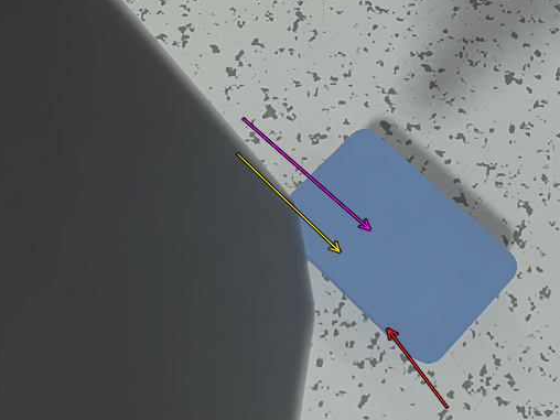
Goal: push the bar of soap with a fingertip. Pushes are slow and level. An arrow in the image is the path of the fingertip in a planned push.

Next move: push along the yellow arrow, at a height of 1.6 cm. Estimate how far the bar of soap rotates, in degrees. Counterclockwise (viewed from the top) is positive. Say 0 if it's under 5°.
20
